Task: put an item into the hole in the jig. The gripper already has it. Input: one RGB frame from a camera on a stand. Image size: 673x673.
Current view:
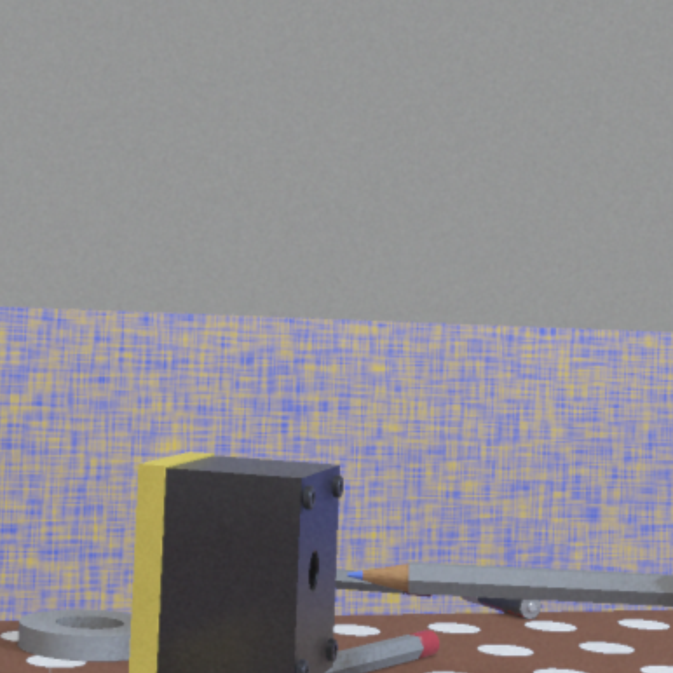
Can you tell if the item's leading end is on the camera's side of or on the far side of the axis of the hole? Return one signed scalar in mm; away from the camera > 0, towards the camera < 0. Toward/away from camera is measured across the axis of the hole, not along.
-0.7
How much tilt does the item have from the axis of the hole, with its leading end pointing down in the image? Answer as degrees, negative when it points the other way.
2
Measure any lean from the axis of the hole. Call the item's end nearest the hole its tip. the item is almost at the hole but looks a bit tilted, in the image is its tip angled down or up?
its tip is angled down.
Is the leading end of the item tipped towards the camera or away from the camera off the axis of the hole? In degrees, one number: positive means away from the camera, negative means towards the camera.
-11
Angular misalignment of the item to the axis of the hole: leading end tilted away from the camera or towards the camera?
towards
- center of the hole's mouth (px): (313, 571)
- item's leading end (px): (347, 574)
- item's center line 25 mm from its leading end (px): (442, 579)
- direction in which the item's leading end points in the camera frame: [-0.99, -0.02, 0.12]
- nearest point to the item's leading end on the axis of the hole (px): (348, 574)
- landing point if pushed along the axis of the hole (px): (313, 571)
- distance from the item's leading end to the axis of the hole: 0.7 mm
